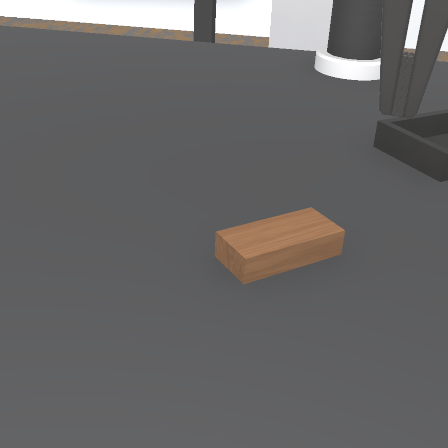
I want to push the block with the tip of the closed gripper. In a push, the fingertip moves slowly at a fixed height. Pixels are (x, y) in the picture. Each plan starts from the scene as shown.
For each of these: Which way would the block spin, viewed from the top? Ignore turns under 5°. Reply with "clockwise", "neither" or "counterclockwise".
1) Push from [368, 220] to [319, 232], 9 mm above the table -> neither
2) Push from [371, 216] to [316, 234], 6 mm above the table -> neither
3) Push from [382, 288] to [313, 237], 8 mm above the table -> counterclockwise
